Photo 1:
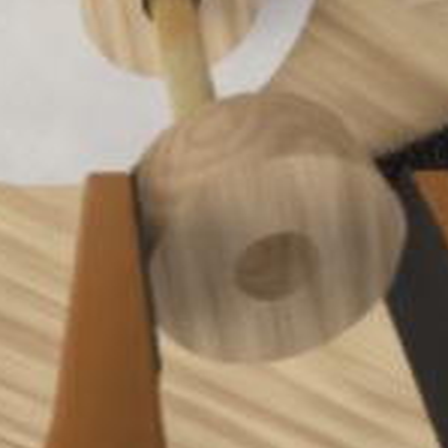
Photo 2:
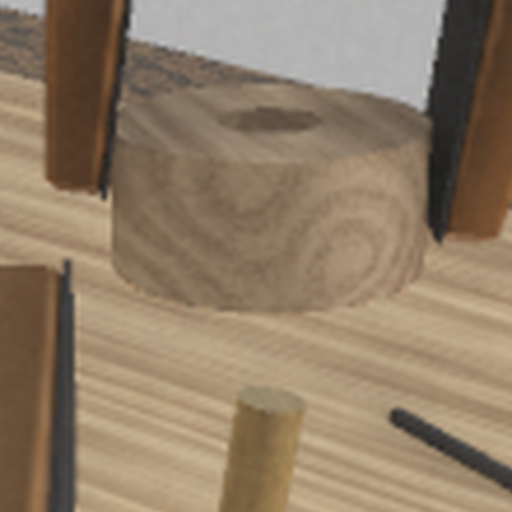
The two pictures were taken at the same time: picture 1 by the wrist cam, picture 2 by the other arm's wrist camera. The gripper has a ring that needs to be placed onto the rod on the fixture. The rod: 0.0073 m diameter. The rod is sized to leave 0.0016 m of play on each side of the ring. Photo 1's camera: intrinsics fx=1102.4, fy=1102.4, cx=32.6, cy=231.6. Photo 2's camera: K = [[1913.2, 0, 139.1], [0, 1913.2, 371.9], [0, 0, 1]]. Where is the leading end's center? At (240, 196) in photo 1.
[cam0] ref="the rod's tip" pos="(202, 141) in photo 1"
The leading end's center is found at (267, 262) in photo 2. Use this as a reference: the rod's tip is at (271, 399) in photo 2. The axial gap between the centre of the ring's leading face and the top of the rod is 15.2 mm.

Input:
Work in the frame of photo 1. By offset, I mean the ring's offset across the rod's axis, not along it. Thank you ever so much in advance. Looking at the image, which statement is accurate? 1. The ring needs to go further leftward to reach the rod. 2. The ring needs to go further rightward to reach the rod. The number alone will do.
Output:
1
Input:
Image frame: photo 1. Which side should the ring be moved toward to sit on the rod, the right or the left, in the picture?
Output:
left
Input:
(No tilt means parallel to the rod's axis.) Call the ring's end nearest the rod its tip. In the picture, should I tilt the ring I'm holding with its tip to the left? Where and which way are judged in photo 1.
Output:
No
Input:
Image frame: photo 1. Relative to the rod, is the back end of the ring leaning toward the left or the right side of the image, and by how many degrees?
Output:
Toward the right side, 8 degrees
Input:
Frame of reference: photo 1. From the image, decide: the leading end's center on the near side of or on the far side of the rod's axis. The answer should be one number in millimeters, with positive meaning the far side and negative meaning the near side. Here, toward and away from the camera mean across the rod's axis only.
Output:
-0.6
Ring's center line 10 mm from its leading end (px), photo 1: (264, 243)
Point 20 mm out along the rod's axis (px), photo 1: (221, 228)
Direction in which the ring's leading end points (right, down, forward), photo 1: [-0.14, -0.60, 0.79]
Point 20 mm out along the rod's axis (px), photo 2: (302, 216)
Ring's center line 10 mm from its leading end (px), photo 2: (268, 167)
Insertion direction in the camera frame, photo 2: [-0.13, 0.93, 0.35]
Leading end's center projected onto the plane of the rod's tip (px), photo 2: (244, 401)
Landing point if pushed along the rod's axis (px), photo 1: (224, 132)
